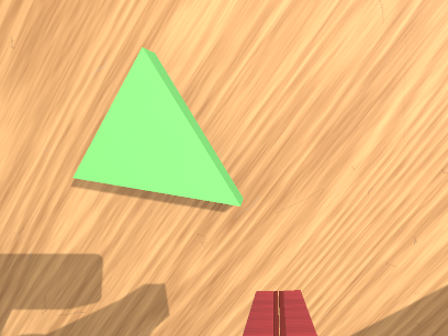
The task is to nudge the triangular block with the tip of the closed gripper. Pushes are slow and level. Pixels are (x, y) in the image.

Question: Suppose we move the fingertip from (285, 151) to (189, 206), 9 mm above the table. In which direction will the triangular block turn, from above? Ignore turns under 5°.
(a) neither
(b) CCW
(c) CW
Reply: c
